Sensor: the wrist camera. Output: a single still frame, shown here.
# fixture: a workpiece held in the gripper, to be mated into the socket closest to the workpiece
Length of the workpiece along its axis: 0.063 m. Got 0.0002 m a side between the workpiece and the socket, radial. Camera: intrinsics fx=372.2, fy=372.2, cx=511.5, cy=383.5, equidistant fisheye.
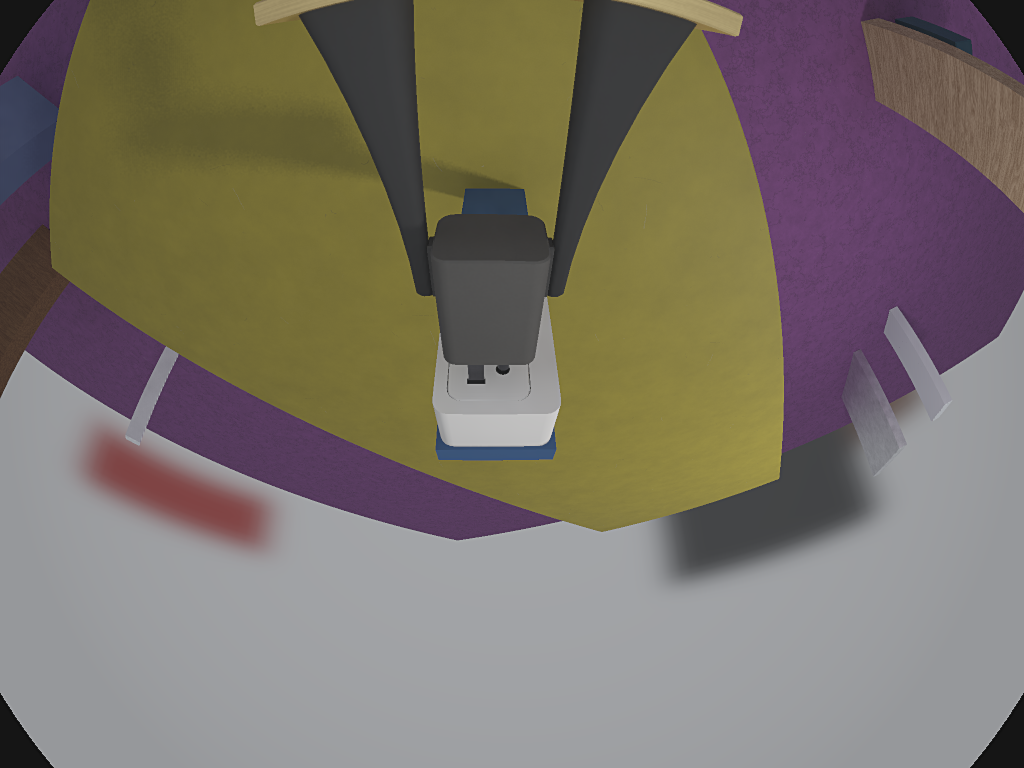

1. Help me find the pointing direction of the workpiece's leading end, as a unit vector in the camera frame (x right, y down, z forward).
[-0.05, 0.57, 0.82]
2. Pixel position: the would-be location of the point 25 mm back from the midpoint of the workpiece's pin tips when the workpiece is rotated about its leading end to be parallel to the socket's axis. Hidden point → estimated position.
[489, 324]
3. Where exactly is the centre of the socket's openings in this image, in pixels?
[488, 369]
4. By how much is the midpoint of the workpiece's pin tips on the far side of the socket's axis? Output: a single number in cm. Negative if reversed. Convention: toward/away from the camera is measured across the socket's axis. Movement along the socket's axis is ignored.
0.0
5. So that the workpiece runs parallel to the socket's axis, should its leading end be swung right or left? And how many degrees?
0.1° right
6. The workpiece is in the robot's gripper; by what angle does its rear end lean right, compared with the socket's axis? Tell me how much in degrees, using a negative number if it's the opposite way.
0.1
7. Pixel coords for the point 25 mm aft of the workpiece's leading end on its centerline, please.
[489, 324]
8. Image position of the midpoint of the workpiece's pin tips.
[489, 366]
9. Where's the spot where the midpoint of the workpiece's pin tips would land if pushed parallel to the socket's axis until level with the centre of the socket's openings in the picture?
[489, 368]
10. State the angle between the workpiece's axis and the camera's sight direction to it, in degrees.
37.6
